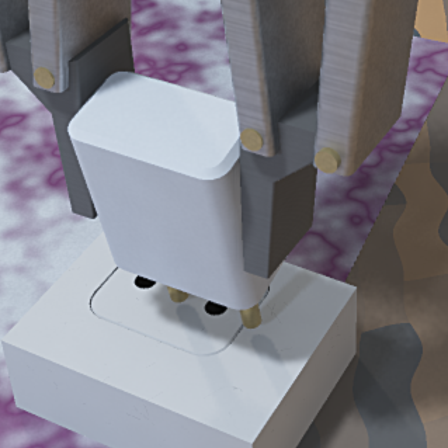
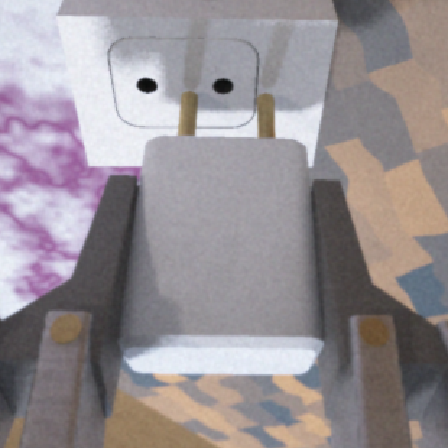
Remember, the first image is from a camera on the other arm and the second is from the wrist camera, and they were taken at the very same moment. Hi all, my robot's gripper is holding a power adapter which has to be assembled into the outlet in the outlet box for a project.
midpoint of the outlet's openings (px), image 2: (185, 86)
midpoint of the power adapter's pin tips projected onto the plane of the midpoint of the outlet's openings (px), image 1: (216, 314)
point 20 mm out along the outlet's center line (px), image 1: (173, 229)
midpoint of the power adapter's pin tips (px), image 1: (215, 308)
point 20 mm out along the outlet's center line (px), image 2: (180, 143)
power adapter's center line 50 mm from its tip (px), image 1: (174, 160)
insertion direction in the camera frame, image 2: [-0.03, -0.66, 0.75]
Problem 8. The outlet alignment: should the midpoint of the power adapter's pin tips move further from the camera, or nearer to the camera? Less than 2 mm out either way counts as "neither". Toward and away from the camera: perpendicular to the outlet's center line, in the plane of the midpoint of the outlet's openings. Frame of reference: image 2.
neither
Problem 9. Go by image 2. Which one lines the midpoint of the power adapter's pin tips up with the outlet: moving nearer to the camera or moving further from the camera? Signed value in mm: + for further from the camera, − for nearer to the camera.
-2
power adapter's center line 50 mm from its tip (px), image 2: (222, 294)
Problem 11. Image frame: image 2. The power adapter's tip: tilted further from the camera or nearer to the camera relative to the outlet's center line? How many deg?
nearer, 10°
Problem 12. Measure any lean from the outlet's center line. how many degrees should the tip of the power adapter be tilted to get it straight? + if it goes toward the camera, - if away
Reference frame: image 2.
-10°
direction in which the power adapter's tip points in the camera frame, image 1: [0.09, 0.70, 0.71]
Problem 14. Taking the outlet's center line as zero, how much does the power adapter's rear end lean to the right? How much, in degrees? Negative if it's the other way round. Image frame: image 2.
-1
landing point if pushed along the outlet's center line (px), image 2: (227, 92)
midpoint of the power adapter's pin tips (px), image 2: (227, 96)
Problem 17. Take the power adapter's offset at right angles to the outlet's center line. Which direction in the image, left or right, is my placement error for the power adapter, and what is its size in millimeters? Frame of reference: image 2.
Right, 11 mm
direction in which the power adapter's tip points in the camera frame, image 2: [0.00, -0.77, 0.63]
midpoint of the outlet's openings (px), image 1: (180, 293)
